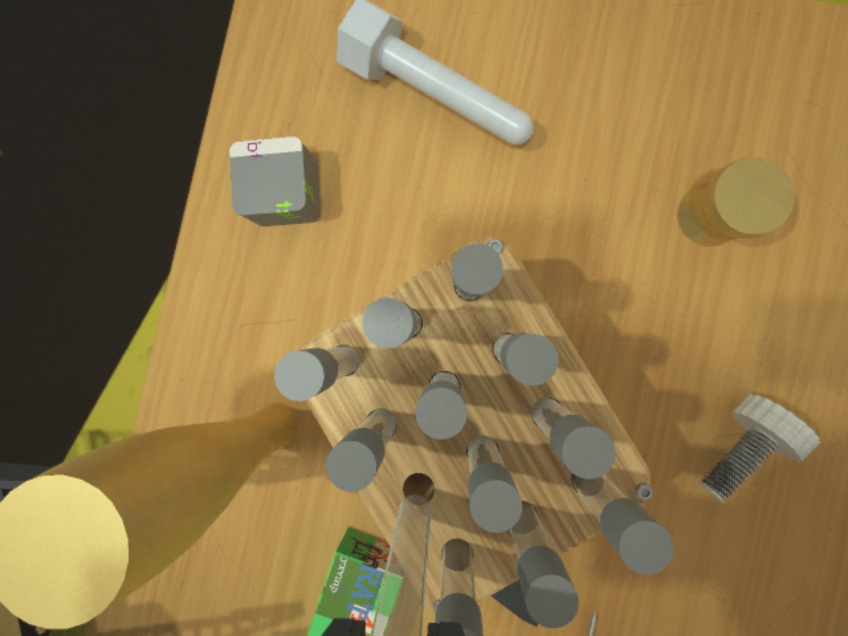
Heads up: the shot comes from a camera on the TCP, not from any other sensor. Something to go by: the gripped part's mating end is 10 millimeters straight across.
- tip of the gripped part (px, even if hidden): (415, 508)
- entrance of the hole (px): (418, 488)
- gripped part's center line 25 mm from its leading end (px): (409, 551)
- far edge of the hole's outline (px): (415, 504)
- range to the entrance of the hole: 16.6 cm
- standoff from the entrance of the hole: 0.008 m
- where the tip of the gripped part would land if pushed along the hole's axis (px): (417, 499)
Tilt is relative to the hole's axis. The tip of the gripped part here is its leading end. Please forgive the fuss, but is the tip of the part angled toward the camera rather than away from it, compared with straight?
Yes
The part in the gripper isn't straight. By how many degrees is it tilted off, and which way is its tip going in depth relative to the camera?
2°, tip toward the camera
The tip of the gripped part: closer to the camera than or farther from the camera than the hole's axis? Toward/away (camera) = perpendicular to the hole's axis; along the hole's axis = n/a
farther
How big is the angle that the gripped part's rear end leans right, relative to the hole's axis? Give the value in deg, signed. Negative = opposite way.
1
